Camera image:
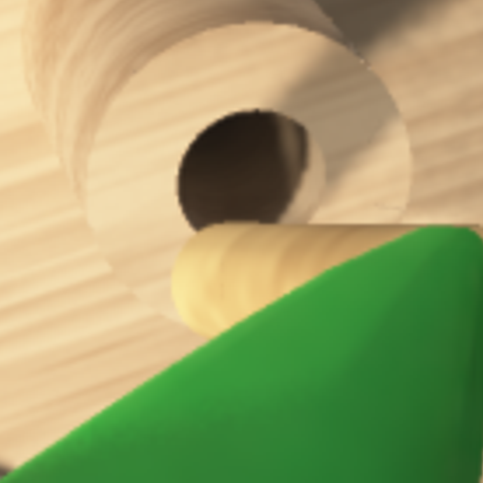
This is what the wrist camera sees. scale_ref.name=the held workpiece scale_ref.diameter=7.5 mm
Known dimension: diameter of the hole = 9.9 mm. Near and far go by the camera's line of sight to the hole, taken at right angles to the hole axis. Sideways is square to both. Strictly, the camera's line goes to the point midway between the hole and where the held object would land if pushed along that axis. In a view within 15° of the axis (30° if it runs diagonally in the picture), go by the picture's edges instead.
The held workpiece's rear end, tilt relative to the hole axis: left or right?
right

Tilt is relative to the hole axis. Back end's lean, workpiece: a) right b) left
a

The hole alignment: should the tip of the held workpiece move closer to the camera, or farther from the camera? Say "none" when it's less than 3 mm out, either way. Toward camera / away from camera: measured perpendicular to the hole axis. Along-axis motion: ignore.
none

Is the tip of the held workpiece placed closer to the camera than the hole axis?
no

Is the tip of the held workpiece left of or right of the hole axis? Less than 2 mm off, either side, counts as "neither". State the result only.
left

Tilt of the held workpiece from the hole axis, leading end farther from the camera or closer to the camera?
farther

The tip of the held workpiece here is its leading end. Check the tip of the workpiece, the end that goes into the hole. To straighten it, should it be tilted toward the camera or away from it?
Toward the camera
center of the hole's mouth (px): (252, 181)
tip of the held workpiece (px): (228, 282)
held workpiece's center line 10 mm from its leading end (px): (291, 286)
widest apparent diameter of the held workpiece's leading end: 120 px
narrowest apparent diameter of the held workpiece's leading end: 112 px
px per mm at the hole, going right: 15.3
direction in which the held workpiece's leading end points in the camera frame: [-0.51, -0.03, 0.86]
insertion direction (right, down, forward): [-0.34, -0.36, 0.87]

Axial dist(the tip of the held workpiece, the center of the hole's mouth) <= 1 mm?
no
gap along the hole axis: 9.0 mm
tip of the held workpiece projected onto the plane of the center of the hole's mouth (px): (200, 233)
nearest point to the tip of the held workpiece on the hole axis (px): (281, 228)
